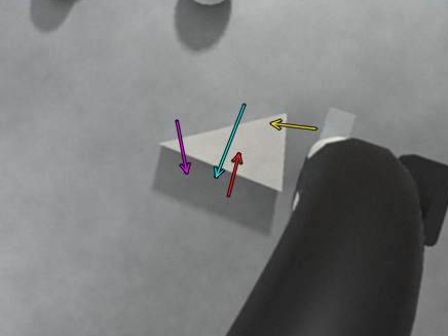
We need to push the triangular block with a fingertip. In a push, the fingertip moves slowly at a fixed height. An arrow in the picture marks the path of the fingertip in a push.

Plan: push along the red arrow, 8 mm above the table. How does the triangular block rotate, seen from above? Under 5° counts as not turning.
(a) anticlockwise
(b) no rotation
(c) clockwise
b
